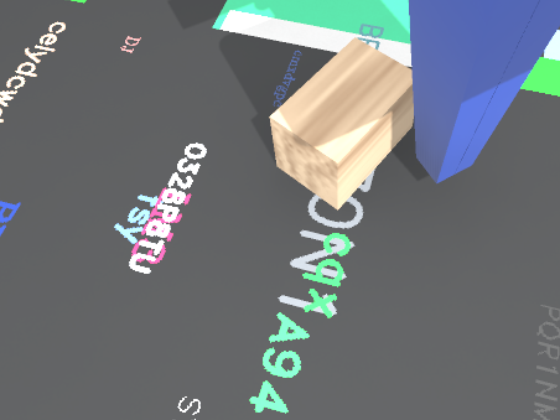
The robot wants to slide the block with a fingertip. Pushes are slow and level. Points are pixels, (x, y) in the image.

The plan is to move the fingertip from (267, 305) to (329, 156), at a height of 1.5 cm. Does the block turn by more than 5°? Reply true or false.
false
